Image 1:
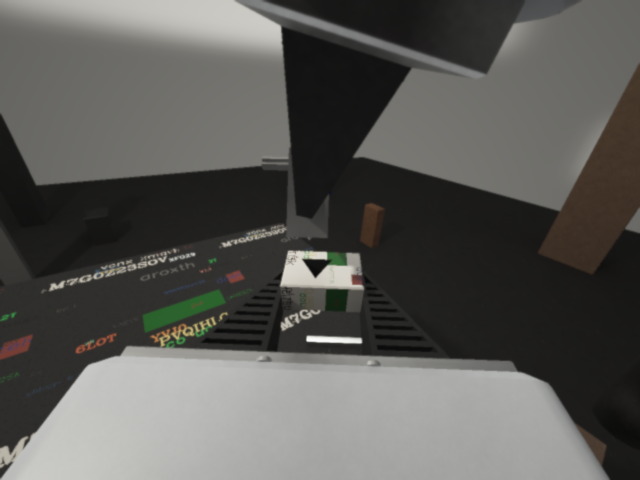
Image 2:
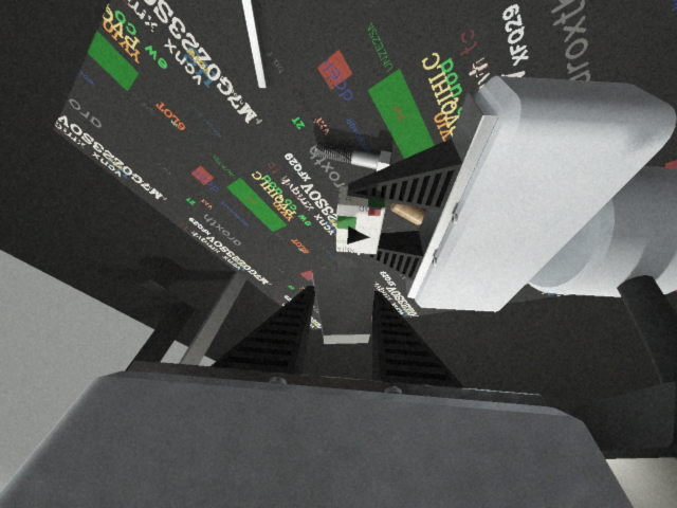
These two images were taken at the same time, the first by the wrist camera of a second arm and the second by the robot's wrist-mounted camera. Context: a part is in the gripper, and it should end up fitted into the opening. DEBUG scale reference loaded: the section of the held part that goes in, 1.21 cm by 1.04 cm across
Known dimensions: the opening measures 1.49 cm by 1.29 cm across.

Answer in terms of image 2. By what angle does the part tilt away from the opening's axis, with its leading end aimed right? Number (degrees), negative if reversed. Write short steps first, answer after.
Leading end at (343, 261)
30 mm back along its center line: (345, 313)
If it were straight, that would be at (338, 312)
The difference has a component of 7.0 px right
At about 2.18 px/mm, that's 7.0 / 2.18 = 3.2 mm
Its rear end leans asin(3.2 / 30) = 6° that way, so its leading end points left
So: -6

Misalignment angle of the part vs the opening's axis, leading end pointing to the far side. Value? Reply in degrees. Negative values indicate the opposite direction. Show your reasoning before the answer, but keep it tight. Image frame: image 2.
Leading end at (343, 261)
30 mm back along its center line: (345, 313)
If it were straight, that would be at (338, 312)
The difference has a component of 0.5 px to the far side
At about 1.03 px/mm, that's 0.5 / 1.03 = 0.5 mm
Its rear end leans asin(0.5 / 30) = 1° that way, so its leading end points to the near side
So: -1

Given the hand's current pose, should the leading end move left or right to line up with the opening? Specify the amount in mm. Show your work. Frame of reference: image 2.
Leading end at (343, 261), opening at (355, 236)
Gap along the axis ≈ 15.9 mm
Pushed straight in, it lands at (345, 239)
Its miss has a component of 9.8 px left
Scale that way ≈ 1.77 px/mm
Offset = 9.8 / 1.77 = 5.5 mm
So: Right, 5.5 mm

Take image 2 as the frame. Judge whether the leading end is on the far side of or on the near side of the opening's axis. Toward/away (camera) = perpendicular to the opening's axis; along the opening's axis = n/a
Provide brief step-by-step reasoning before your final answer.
Image 2: leading end at (343, 261), opening at (355, 236)
Image 1: leading end at (310, 230), opening at (316, 265)
Let g be the gap along the axis, d the offset away from image 2's camera, and s the offset to the right in image 2
s ≈ -5.6 mm
In image 2 it looks 13.5 mm out along the axis: 0.72 g + 0.69 d + 0.02 s = 13.5
In image 1 it looks -2.8 mm across the axis (right is positive): -1.0 d - 0.05 s = -2.8
Solving: g = 16.0 mm, d = 3.1 mm
So: Far side

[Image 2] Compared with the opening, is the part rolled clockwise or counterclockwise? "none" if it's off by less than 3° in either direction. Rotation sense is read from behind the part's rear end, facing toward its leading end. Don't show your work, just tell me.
none
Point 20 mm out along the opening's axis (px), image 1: (316, 230)
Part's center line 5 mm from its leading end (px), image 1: (310, 221)
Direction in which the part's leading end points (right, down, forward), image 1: [-0.01, 0.74, 0.67]
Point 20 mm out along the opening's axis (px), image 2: (353, 264)
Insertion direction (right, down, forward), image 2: [0.07, -0.76, 0.65]
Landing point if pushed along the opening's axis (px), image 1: (310, 257)

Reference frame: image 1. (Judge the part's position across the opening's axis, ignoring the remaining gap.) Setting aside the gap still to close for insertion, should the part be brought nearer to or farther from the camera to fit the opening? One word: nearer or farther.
nearer
